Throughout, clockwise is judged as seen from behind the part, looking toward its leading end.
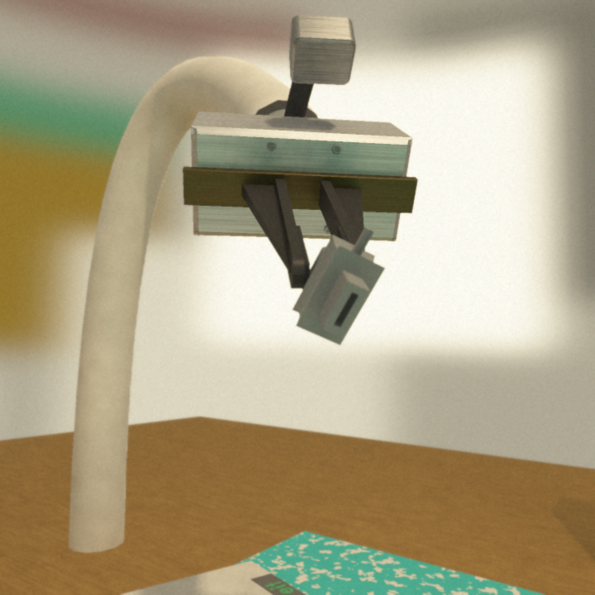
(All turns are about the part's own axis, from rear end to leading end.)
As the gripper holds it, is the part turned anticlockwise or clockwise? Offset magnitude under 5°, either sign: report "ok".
Anticlockwise
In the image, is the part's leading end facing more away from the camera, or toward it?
Toward
